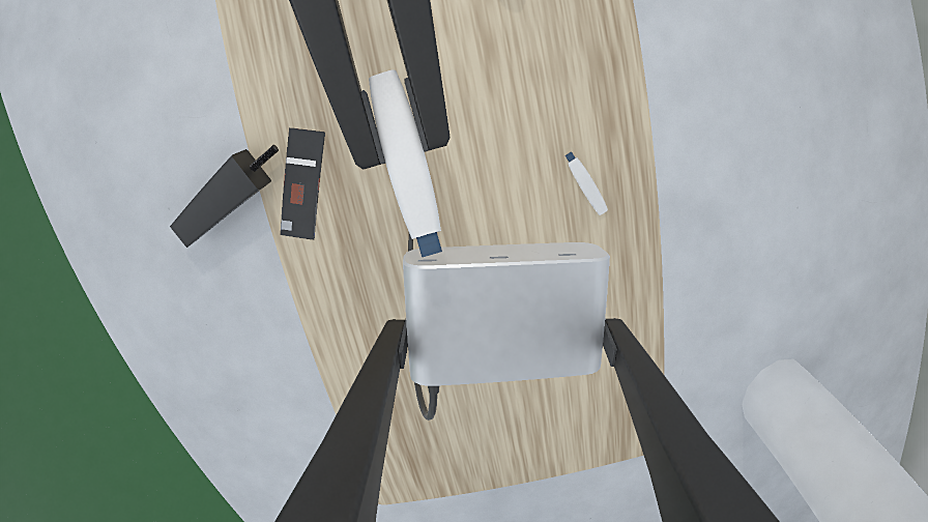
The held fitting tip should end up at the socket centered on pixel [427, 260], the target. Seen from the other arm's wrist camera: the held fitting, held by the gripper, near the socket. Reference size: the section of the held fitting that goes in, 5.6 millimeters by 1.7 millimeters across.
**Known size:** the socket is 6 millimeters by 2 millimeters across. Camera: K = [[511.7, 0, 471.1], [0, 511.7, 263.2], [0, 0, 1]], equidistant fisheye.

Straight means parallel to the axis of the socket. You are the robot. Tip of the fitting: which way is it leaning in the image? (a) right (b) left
a

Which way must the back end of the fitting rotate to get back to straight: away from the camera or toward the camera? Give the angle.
Toward the camera, 17°

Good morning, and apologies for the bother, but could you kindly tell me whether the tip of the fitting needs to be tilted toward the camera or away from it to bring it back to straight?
Away

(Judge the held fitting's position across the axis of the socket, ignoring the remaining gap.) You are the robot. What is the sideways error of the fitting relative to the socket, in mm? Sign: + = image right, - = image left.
+1.3 mm

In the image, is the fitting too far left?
No

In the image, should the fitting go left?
Yes

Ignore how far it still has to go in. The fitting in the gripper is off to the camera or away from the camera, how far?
To the camera, 19.6 mm.

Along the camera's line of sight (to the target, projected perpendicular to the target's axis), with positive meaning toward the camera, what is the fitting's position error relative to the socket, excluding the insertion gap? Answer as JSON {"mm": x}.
{"mm": 19.6}

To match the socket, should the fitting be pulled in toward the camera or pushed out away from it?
Pushed out
